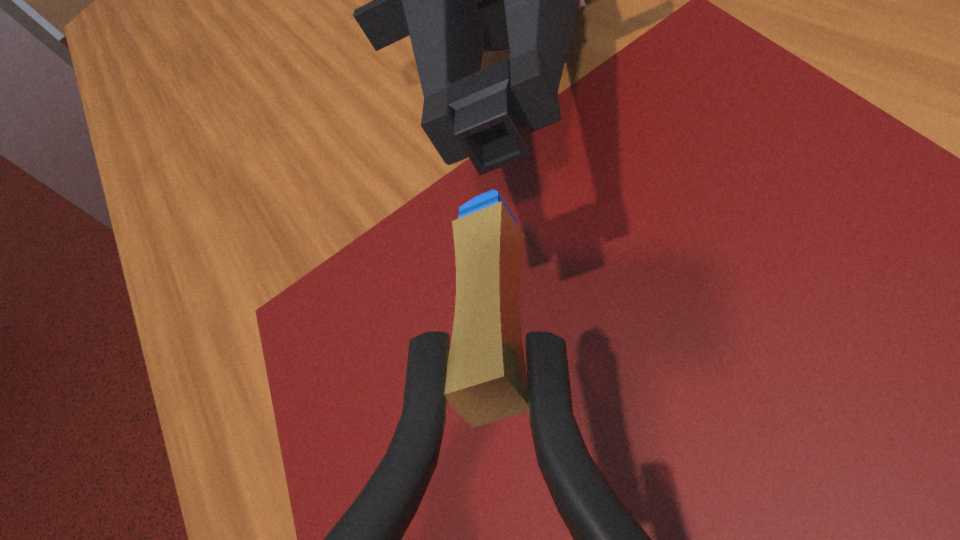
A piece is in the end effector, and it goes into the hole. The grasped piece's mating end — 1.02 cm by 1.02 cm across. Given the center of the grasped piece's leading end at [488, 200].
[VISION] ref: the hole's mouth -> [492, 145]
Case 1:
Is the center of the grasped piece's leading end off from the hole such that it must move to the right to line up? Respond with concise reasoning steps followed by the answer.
Leading end at [488, 200], hole at [492, 145]
Gap along the axis ≈ 22.8 mm
Pushed straight in, it lands at [488, 144]
Its miss has a component of 4.2 px to the left
Scale that way ≈ 3.77 px/mm
Offset = 4.2 / 3.77 = 1.1 mm
=> yes
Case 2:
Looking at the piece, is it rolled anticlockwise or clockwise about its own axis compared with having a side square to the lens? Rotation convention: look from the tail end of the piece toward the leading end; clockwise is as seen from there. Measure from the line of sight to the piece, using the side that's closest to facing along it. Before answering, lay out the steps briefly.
Across its leading end, its midline runs from [479, 203] to [497, 196]
Square to the camera, that would run from [478, 199] to [498, 200]
So it's rolled about 28° anticlockwise
=> anticlockwise
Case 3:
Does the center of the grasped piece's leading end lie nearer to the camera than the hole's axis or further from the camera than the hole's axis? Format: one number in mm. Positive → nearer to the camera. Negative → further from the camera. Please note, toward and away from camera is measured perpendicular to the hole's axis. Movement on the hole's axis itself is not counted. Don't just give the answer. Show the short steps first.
Leading end at [488, 200], hole at [492, 145]
Gap along the axis ≈ 22.8 mm
Pushed straight in, it lands at [488, 144]
Its miss has a component of 0.7 px nearer to the camera
Scale that way ≈ 3.14 px/mm
Offset = 0.7 / 3.14 = 0.2 mm
=> 0.2
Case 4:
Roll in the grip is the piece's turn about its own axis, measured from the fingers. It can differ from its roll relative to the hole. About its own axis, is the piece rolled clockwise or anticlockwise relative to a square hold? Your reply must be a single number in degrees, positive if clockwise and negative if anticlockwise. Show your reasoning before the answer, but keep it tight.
Across its leading end, its midline runs from [479, 203] to [497, 196]
Square in the fingers, that would run from [478, 199] to [498, 200]
So it's rolled about 28° anticlockwise
=> -28
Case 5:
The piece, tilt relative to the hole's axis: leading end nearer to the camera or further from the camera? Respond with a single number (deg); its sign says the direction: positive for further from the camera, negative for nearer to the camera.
1
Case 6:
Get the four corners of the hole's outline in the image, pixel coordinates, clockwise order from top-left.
[465, 137], [502, 122], [520, 153], [483, 167]
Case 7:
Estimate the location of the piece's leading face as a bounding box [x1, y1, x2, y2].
[475, 189, 502, 210]
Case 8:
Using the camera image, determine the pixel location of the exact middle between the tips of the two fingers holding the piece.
[487, 338]
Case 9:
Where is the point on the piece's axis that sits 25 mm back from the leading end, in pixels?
[488, 273]
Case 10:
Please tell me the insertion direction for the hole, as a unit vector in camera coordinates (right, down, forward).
[0.00, -0.71, 0.71]
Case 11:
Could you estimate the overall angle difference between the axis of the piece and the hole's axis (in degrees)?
1
